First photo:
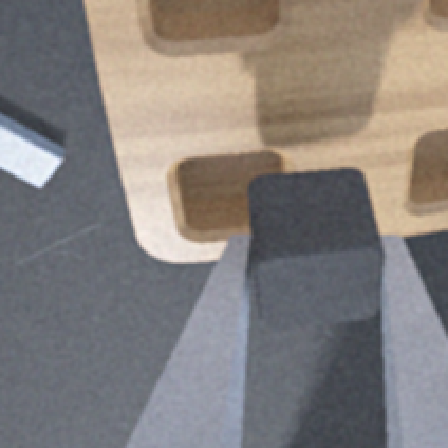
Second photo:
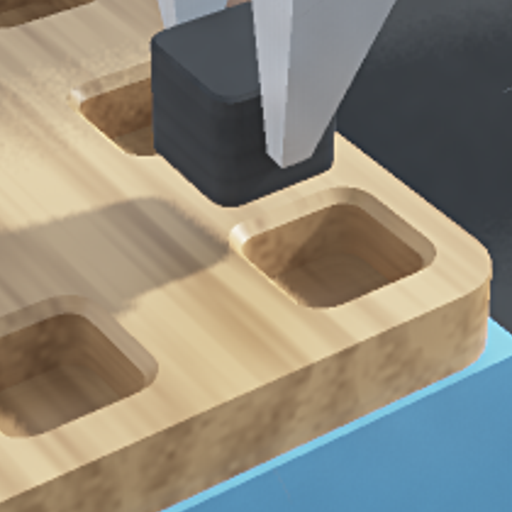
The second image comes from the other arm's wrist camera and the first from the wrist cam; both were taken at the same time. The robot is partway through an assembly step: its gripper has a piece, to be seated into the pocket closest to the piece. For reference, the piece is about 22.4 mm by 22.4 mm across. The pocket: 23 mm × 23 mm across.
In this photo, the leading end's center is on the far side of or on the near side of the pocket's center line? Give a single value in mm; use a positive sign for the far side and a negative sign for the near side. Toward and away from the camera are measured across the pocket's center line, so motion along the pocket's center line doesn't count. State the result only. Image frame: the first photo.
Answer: -6.3

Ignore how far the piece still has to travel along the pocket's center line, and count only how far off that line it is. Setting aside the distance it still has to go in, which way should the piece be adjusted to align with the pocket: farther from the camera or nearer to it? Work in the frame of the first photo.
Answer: Farther

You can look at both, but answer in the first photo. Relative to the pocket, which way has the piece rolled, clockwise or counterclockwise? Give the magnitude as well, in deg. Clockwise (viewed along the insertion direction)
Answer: 0°

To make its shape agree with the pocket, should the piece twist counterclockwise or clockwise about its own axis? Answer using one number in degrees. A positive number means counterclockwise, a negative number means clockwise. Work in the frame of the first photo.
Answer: 0

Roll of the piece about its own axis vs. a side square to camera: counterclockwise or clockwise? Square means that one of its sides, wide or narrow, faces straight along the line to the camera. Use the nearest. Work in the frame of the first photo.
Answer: clockwise

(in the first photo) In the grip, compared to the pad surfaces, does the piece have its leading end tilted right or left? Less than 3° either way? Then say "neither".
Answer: left

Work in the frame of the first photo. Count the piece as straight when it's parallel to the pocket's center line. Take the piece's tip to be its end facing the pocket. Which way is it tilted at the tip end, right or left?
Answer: right

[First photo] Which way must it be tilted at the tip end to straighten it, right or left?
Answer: left
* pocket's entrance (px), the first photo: (233, 199)
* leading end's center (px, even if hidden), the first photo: (307, 209)
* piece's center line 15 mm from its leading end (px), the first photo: (316, 268)
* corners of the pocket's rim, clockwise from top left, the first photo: (173, 165), (285, 154), (288, 229), (186, 239)
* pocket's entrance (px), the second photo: (332, 245)
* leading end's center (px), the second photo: (243, 156)
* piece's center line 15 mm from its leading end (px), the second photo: (243, 76)
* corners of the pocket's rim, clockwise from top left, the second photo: (230, 234), (348, 188), (434, 255), (314, 306)
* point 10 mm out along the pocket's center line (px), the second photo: (332, 192)
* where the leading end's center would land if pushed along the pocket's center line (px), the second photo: (245, 218)
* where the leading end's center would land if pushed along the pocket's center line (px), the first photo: (298, 168)
